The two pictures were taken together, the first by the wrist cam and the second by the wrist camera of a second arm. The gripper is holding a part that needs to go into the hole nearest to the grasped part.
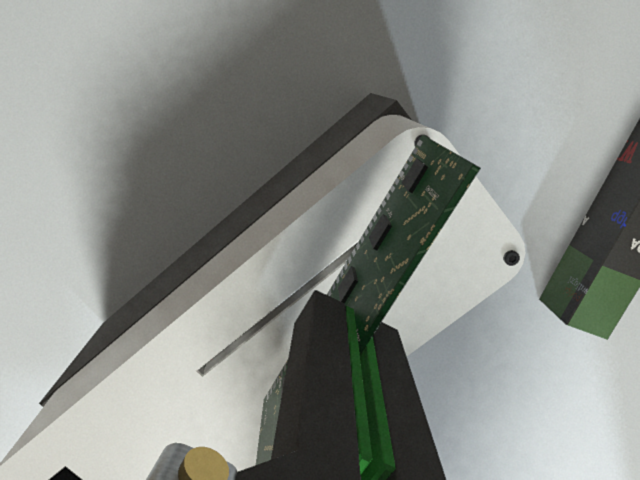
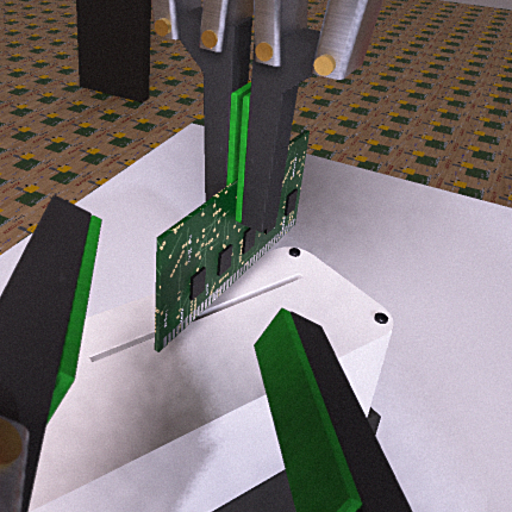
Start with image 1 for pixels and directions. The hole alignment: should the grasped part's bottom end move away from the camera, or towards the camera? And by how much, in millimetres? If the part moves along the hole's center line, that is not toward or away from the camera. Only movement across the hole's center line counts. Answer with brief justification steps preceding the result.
Image 1: leading end at (339, 278), hole at (307, 287)
Image 2: leading end at (234, 279), hole at (206, 313)
Let g be the gap along the axis, d the offset away from image 1's camera, and s the offset to the right in image 1
s ≈ 8.4 mm
In image 1 it looks -1.8 mm out along the axis: 0.39 g + 0.92 d - 0.07 s = -1.8
In image 2 it looks 11.4 mm out along the axis: 0.75 g - 0.66 d + 0.04 s = 11.4
Solving: g = 9.9 mm, d = -5.5 mm
So: 5.5 mm away
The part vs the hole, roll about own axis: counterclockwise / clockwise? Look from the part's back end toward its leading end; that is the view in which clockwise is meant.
Counterclockwise
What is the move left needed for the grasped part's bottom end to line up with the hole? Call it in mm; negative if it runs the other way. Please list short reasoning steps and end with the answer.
Leading end at (339, 278), hole at (307, 287)
Gap along the axis ≈ 9.9 mm
Pushed straight in, it lands at (336, 264)
Its miss has a component of 31.2 px right
Scale that way ≈ 3.69 px/mm
Offset = 31.2 / 3.69 = 8.5 mm
So: 8.5
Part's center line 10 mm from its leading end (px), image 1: (342, 295)
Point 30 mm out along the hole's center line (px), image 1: (309, 341)
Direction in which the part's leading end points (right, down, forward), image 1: [-0.03, -0.32, 0.95]
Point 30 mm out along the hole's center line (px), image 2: (212, 235)
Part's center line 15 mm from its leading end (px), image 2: (238, 240)
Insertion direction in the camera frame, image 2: [-0.02, 0.87, 0.49]
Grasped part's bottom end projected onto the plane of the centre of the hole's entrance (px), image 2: (231, 303)
